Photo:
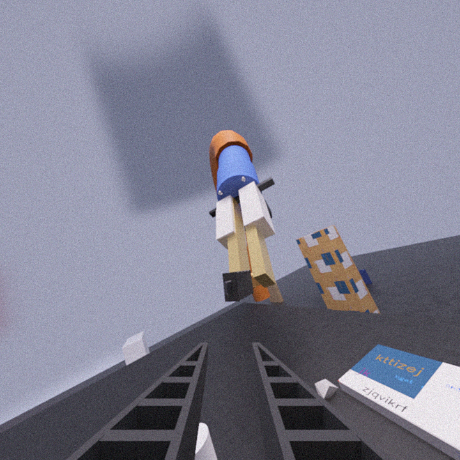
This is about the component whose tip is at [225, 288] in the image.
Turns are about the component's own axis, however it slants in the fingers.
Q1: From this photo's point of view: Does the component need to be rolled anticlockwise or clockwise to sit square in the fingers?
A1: Anticlockwise
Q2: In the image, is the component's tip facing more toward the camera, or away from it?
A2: Toward
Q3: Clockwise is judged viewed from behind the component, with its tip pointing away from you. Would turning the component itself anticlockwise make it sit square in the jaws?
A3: No
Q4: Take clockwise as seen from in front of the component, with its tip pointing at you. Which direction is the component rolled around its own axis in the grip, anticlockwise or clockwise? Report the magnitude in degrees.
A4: 13 degrees clockwise
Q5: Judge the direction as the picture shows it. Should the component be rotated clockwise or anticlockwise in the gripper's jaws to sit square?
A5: Anticlockwise
